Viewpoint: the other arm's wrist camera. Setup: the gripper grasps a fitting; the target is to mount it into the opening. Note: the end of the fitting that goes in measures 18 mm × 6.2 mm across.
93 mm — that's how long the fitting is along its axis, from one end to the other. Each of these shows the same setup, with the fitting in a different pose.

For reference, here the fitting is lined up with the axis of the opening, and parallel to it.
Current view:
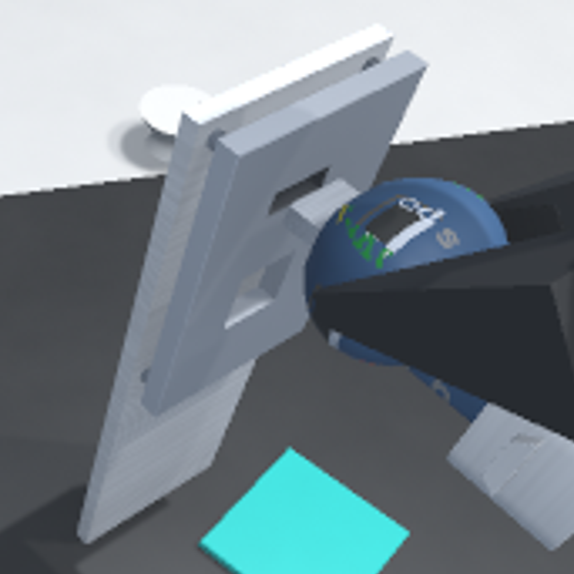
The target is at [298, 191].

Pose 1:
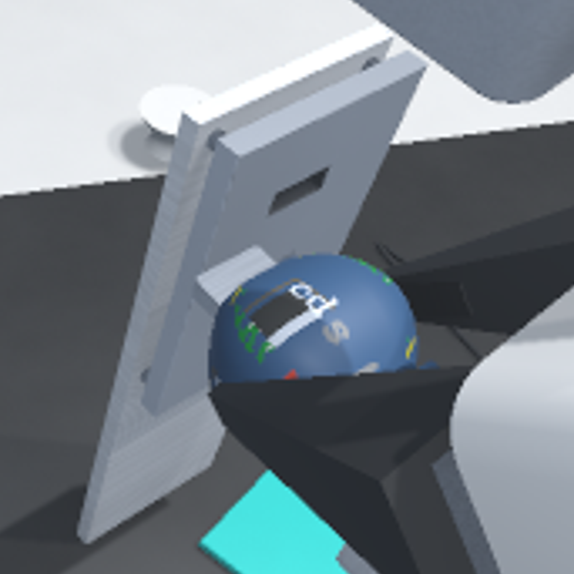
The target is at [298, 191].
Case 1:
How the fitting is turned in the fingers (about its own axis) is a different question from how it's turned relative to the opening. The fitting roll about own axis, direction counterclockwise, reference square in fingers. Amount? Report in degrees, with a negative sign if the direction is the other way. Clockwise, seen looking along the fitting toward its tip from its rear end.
0
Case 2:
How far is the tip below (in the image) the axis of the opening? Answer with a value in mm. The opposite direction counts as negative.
24.9
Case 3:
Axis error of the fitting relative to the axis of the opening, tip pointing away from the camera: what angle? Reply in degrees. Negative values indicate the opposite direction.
3
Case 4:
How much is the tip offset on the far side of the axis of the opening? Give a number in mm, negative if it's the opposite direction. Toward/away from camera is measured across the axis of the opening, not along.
-23.0
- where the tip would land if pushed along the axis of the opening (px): [197, 246]

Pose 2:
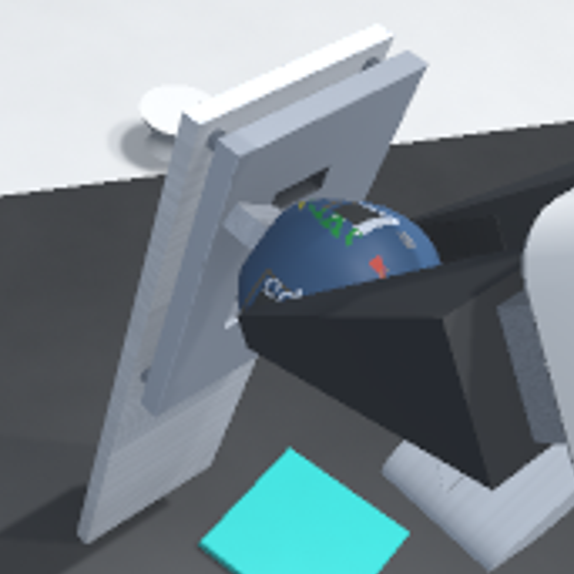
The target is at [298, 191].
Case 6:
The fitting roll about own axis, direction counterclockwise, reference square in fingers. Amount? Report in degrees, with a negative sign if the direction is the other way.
-28
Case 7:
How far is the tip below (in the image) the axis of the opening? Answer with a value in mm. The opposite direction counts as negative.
11.6
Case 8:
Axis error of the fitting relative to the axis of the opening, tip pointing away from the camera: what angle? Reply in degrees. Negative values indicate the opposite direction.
0
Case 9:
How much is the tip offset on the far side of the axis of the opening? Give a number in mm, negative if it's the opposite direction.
-14.3
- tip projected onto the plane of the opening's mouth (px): [247, 214]

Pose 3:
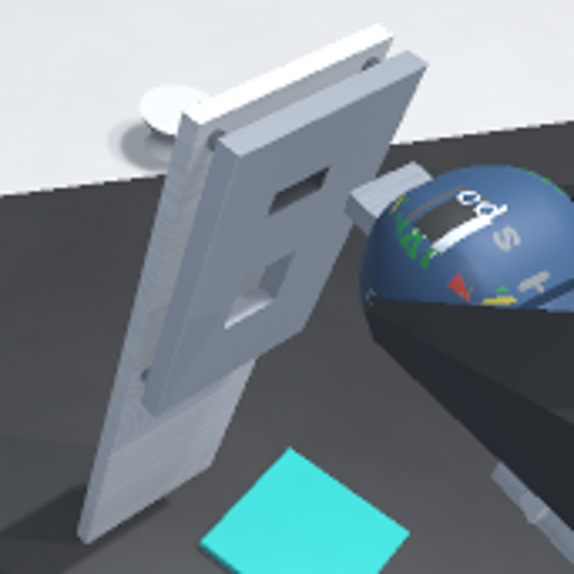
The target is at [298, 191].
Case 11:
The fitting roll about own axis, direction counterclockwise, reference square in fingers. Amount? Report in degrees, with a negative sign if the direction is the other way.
-3
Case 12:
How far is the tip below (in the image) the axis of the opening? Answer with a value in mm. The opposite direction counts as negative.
-11.6
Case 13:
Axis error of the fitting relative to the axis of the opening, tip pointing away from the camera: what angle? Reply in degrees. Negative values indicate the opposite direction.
7
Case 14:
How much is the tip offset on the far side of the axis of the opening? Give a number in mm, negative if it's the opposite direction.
-8.4
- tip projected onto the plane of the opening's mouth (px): [320, 143]

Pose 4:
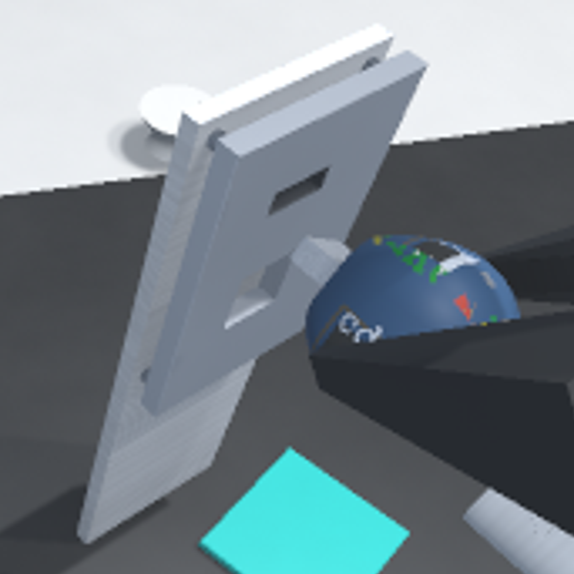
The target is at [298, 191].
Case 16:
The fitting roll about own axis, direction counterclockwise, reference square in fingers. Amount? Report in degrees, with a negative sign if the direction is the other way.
-31
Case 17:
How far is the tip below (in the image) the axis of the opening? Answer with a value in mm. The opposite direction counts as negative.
8.1
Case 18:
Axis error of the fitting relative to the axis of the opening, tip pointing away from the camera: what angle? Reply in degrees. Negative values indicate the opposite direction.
0
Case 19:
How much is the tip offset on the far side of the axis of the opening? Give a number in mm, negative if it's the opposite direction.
-9.5
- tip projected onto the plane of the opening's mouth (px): [263, 208]

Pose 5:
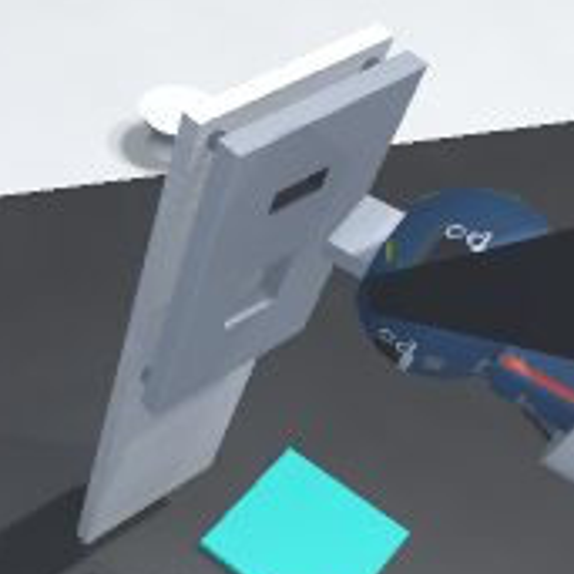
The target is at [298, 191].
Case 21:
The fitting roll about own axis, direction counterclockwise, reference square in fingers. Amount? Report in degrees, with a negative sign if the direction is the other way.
26
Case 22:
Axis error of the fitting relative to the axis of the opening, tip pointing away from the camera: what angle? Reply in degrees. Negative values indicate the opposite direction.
-11
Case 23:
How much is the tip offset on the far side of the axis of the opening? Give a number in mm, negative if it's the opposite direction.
3.8
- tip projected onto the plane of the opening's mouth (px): [304, 194]

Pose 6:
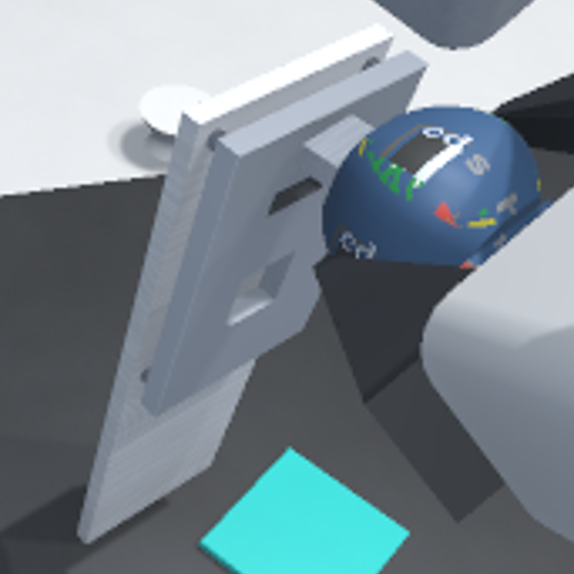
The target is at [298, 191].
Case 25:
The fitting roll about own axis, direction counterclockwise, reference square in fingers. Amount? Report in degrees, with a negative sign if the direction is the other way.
-29
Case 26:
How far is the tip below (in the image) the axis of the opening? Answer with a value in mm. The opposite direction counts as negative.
-12.6
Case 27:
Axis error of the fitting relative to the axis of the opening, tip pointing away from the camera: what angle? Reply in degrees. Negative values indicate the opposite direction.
-3
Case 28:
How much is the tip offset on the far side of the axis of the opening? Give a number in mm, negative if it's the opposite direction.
-10.5
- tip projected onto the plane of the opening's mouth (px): [320, 137]

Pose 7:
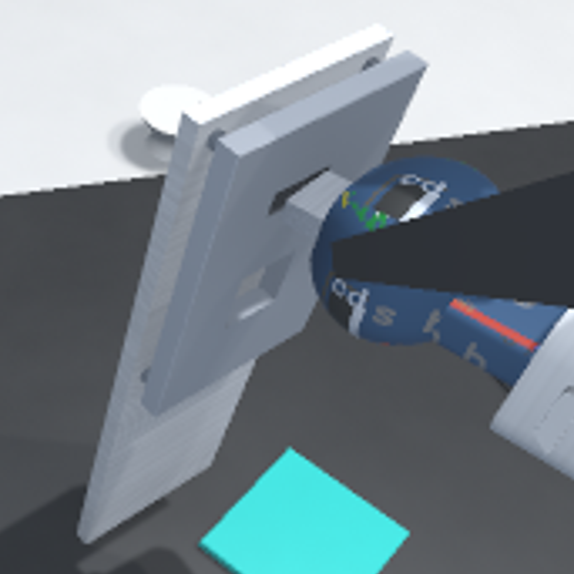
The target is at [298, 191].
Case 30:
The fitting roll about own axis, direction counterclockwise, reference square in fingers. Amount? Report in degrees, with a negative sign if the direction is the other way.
18
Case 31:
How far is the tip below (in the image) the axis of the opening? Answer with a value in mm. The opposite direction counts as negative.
0.1
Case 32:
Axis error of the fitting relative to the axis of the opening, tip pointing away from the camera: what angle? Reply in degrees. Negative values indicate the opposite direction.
-4
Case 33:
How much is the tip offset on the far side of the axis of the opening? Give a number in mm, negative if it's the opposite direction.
-0.1
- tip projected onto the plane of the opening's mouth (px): [298, 191]
